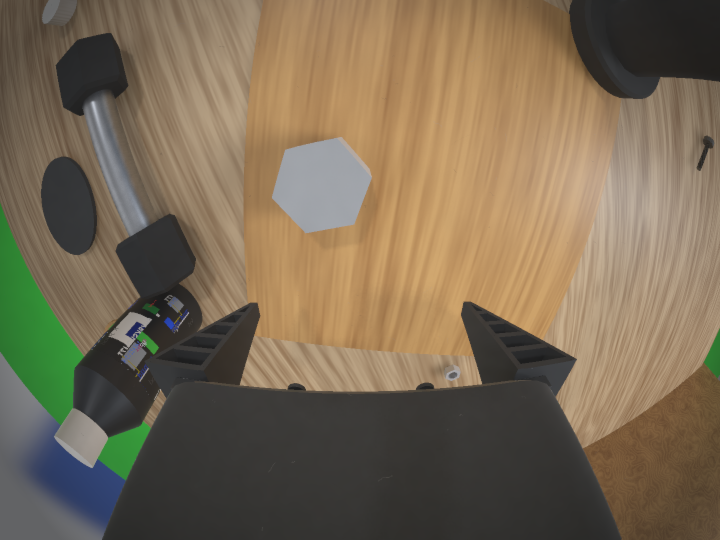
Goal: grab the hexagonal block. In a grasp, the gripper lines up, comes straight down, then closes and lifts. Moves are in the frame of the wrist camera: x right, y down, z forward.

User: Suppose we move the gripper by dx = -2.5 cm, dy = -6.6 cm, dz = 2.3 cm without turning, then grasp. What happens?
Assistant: It's held firmly, and lifts cleanly.

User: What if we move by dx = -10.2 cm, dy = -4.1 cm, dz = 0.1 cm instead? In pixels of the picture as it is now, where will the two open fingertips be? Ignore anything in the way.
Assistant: [113, 233] and [248, 222]

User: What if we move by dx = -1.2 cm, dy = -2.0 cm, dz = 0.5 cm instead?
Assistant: [239, 267] and [436, 265]

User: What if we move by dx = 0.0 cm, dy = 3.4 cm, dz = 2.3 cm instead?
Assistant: [275, 362] and [445, 361]

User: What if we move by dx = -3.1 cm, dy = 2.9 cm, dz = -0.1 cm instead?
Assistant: [206, 361] and [396, 369]
